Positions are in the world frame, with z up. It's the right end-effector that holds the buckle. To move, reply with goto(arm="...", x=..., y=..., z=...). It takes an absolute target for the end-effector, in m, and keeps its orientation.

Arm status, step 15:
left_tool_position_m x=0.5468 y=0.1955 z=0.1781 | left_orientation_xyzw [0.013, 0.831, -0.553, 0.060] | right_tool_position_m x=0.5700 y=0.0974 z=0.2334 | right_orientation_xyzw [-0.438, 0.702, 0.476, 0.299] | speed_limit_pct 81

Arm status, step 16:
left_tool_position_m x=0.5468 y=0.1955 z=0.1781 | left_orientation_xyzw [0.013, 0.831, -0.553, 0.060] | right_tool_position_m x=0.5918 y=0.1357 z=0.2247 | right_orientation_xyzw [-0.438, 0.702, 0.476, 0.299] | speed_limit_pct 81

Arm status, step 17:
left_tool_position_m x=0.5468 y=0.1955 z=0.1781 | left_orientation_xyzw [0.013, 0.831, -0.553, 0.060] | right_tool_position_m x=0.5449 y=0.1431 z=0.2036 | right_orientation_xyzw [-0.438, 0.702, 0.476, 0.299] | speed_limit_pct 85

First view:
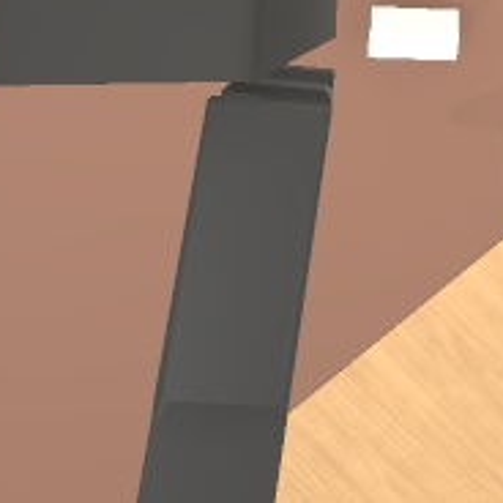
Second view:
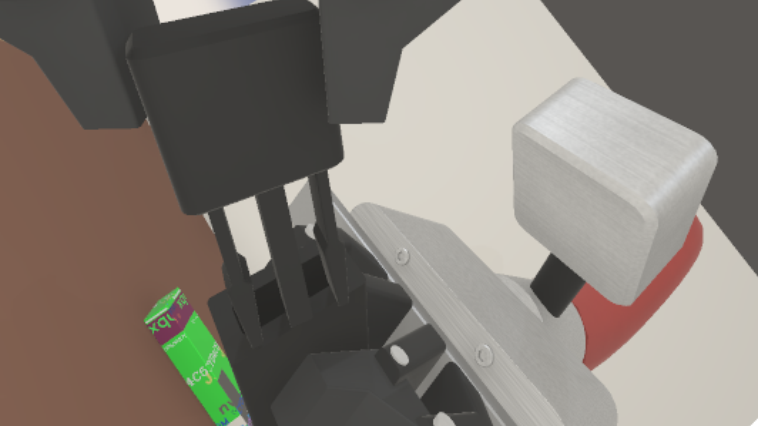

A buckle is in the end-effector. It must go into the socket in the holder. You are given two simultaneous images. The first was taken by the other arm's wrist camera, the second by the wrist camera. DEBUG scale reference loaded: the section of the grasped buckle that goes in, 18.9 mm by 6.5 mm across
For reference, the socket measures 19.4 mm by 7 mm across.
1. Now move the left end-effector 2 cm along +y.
goto(arm="left", x=0.5468, y=0.2155, z=0.1781)

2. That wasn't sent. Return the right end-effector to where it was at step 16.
goto(arm="right", x=0.5918, y=0.1357, z=0.2247)
